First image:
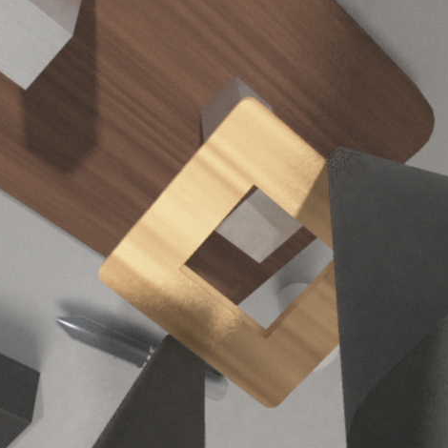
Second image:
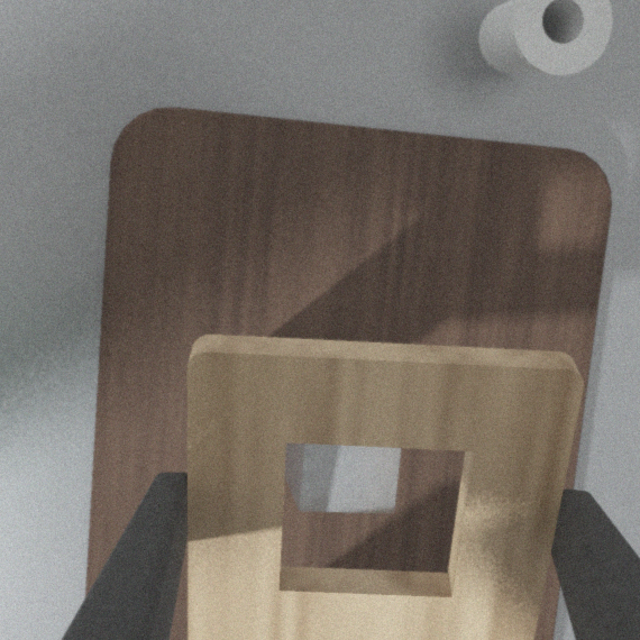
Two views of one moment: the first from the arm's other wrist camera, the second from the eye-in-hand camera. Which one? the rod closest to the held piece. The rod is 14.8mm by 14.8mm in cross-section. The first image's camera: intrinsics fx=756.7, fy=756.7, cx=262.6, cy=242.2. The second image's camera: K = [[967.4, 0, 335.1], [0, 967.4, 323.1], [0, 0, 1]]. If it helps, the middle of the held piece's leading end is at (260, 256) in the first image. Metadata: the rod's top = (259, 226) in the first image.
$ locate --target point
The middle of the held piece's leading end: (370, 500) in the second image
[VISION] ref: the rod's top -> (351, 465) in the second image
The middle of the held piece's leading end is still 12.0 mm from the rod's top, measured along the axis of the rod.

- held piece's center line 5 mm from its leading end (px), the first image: (260, 264)
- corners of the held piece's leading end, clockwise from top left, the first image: (247, 91), (423, 245), (271, 400), (98, 267)
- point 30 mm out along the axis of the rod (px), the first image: (276, 312)
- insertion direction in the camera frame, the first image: [-0.12, -0.58, 0.81]
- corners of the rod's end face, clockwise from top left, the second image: (307, 415), (404, 420), (394, 513), (298, 511)
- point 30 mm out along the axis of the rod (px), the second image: (400, 541)
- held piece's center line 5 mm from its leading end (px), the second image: (372, 522)
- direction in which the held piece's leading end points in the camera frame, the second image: [-0.01, -0.43, 0.90]
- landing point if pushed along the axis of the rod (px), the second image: (353, 473)
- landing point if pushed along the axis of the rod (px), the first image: (254, 225)
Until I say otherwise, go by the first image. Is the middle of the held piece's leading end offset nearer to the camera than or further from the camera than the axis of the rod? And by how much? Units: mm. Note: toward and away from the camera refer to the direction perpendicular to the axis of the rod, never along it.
0.7 mm nearer
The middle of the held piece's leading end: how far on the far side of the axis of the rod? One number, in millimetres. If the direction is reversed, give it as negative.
-0.7
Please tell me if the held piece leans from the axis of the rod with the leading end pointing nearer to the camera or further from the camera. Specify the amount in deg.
18 degrees further
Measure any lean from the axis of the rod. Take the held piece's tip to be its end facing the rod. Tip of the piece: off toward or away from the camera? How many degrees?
Away, 18°
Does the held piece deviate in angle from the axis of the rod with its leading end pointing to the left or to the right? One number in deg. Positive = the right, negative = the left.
+4
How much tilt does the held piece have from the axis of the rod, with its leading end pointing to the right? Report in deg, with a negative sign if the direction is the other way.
+4
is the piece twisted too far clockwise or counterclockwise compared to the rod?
counterclockwise
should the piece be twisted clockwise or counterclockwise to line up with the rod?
clockwise
